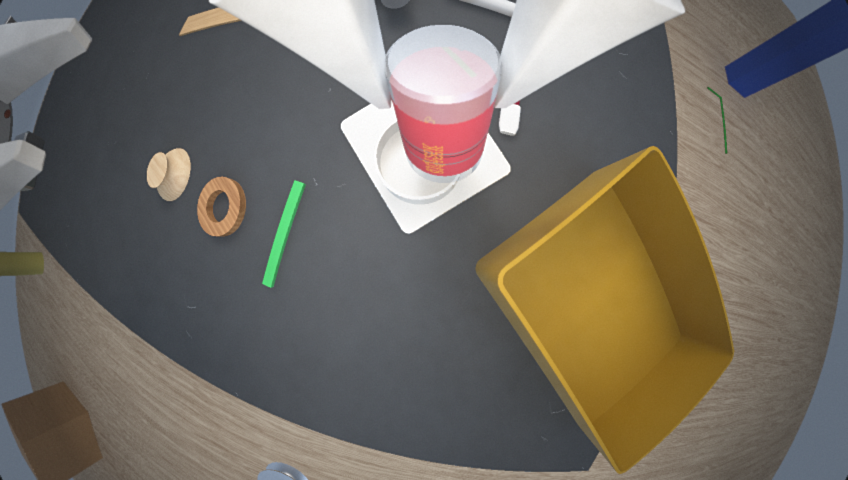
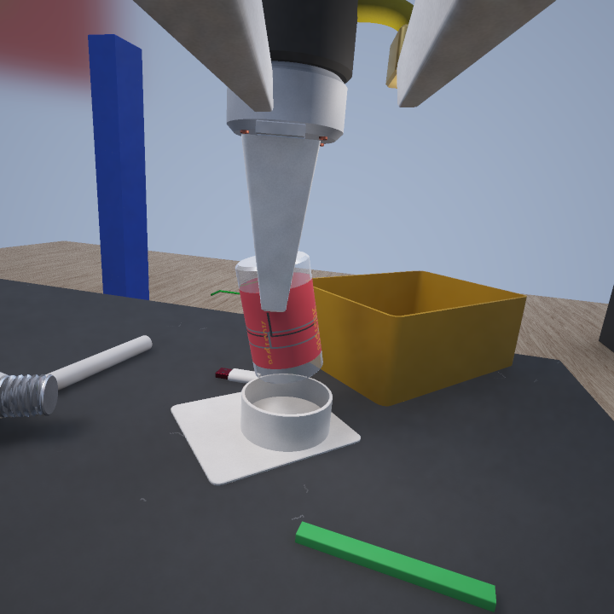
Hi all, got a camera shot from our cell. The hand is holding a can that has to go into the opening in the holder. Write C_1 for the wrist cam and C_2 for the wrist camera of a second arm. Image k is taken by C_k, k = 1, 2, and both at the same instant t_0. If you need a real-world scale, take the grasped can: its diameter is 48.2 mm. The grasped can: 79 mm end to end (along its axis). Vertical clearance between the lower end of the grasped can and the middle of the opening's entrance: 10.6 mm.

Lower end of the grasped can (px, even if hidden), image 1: (444,149)
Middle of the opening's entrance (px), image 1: (419,154)
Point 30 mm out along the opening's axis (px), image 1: (417,138)
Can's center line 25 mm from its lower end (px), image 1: (443,127)
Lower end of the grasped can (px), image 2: (289,368)
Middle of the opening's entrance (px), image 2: (287,392)
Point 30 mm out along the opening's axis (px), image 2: (290,350)
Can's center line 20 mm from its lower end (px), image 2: (285,342)
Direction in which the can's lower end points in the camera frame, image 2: [0.13, 0.94, 0.31]
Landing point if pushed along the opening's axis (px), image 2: (288,382)
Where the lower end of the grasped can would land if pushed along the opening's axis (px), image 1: (443,154)
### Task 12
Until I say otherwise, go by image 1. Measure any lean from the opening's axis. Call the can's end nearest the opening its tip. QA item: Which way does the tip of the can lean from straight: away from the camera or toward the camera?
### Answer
The tip leans 12° toward the camera.
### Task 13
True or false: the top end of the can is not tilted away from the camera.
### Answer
False
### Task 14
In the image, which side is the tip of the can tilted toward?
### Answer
Right
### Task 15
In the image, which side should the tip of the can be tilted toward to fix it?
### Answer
Left
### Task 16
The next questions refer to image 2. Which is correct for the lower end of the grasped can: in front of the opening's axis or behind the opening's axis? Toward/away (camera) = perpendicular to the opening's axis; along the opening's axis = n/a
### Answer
Behind
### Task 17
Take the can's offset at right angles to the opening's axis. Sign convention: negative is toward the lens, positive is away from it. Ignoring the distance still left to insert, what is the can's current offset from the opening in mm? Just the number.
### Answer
16.0
